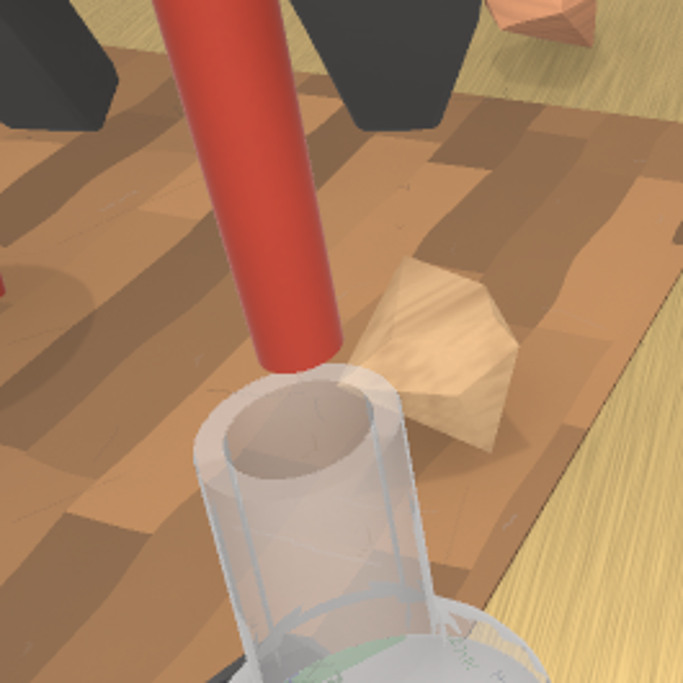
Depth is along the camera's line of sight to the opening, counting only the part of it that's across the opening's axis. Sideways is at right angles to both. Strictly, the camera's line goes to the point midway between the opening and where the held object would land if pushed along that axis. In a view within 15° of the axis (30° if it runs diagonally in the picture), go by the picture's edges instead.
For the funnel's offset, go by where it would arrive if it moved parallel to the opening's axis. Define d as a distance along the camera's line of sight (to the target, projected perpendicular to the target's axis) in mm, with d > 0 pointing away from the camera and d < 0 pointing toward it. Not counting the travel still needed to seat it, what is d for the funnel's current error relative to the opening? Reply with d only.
-2.8
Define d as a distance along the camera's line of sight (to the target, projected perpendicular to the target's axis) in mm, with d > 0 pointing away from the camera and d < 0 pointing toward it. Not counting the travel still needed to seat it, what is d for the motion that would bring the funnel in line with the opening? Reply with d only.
2.8
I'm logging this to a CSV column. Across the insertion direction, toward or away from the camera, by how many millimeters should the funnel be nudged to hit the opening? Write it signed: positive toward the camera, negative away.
-2.8
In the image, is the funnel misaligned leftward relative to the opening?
No
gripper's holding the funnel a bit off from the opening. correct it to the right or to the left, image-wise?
to the left
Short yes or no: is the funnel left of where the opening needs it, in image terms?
No
